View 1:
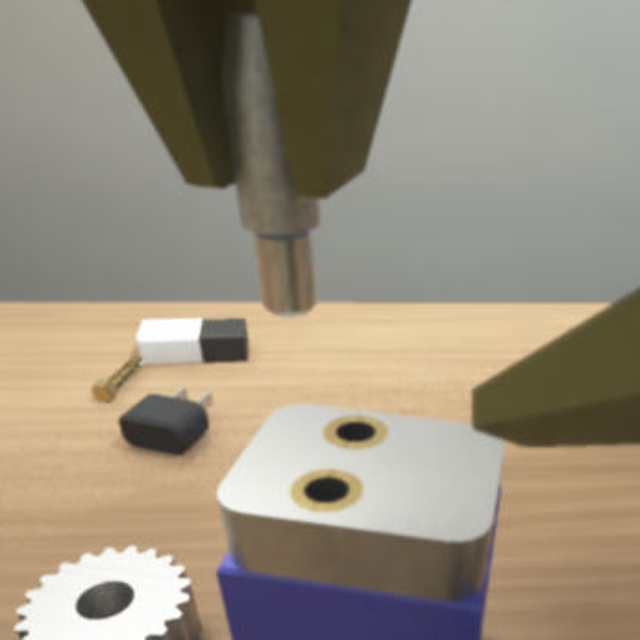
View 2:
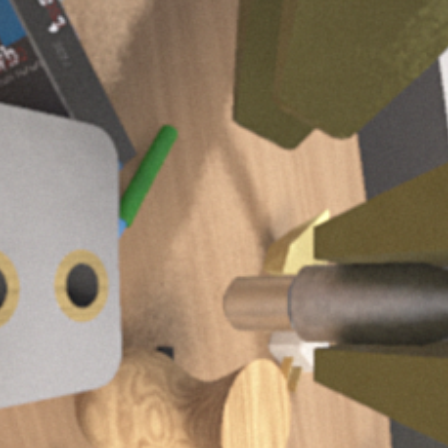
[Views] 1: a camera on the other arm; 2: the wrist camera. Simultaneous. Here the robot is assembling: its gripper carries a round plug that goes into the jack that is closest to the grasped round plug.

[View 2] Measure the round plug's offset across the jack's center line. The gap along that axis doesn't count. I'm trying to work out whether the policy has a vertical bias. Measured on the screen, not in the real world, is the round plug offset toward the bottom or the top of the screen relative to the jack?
Bottom

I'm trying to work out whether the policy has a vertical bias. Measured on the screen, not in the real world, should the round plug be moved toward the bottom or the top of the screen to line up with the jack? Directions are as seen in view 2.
Top

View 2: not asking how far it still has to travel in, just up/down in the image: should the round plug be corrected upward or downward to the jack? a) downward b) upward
b
